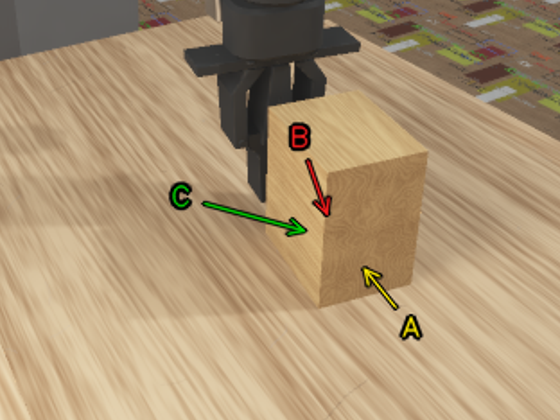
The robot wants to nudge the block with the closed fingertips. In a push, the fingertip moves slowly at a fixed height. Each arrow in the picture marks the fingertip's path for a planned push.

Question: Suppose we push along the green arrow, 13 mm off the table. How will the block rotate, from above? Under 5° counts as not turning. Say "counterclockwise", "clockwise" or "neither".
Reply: clockwise
